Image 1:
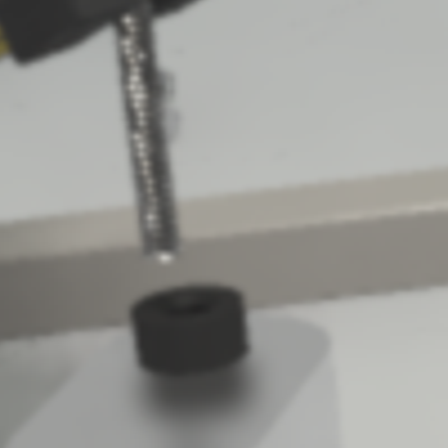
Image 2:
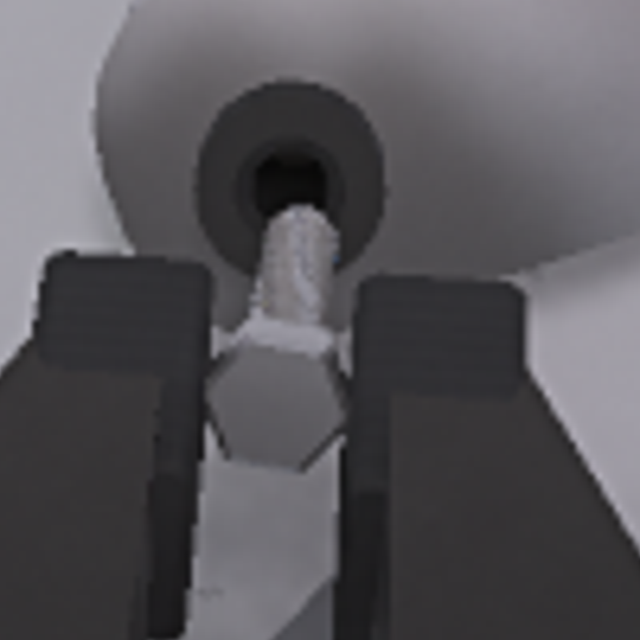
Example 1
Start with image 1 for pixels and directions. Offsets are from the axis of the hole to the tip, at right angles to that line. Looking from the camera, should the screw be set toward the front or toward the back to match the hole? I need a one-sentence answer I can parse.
It should be set toward the front.
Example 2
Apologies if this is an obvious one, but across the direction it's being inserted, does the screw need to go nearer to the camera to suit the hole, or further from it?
nearer
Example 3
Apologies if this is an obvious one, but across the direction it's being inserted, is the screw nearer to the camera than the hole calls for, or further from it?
further
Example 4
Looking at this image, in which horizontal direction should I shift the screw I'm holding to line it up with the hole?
To the right.
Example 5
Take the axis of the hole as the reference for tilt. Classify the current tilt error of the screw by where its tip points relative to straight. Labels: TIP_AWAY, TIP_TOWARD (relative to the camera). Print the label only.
TIP_TOWARD
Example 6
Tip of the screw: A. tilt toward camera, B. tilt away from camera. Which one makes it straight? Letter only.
B
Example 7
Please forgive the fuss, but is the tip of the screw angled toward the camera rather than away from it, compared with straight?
Yes
